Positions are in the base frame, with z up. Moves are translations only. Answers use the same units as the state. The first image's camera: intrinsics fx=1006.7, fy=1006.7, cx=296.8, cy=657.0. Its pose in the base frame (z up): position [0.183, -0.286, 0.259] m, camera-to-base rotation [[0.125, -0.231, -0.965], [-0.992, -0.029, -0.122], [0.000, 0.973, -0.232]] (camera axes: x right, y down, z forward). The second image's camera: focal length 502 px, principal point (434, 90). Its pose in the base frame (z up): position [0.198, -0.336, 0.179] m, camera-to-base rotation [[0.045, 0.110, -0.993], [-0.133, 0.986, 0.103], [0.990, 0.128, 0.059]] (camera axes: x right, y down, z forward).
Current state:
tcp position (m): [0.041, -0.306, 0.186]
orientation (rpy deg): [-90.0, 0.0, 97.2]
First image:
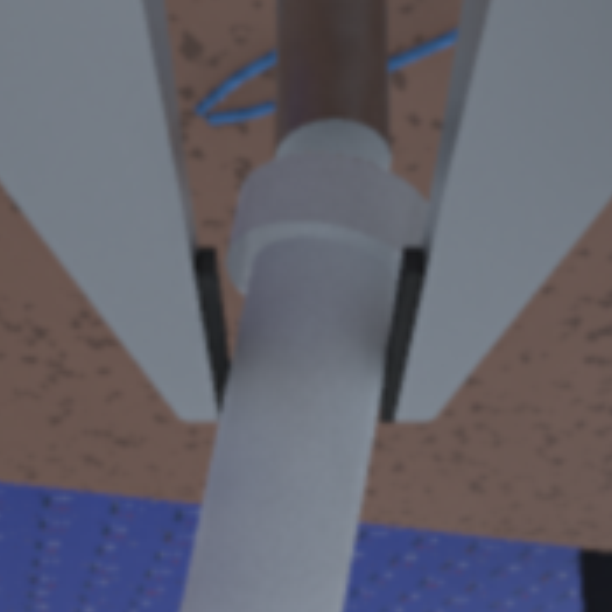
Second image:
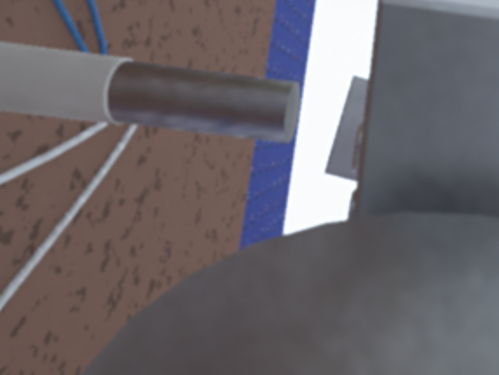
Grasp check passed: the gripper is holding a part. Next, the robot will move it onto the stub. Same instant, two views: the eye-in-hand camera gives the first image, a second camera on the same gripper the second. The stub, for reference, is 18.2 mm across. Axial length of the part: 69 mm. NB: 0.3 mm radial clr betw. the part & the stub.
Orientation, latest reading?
[-90.0, 0.0, 97.2]
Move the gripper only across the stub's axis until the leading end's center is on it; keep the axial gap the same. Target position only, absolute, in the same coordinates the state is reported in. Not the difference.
[0.035, -0.306, 0.186]
